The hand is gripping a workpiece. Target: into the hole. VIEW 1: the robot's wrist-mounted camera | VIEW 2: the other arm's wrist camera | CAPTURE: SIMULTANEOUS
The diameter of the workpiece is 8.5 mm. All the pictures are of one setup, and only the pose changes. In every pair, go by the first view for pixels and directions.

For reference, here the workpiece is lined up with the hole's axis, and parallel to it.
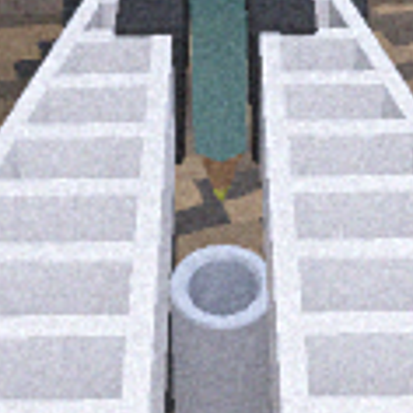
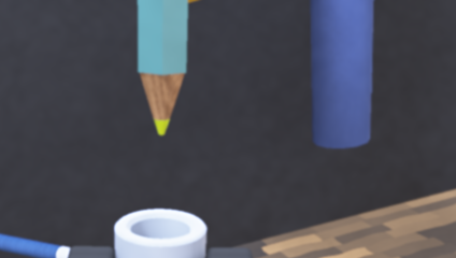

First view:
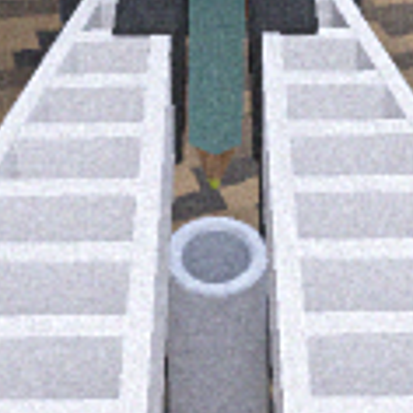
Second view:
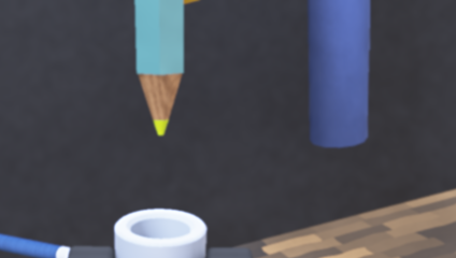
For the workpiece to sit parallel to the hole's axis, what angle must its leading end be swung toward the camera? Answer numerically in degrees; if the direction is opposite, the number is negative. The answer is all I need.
3
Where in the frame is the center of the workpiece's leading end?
(214, 187)
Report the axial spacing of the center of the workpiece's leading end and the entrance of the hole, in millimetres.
15.3 mm

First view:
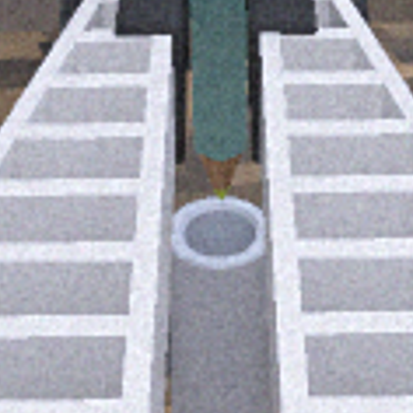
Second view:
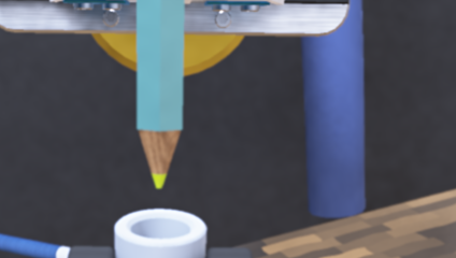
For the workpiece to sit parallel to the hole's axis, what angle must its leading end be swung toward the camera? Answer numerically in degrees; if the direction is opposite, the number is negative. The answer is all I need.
6
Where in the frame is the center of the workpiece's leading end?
(221, 198)
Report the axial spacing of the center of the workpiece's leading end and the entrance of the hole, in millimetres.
6.4 mm
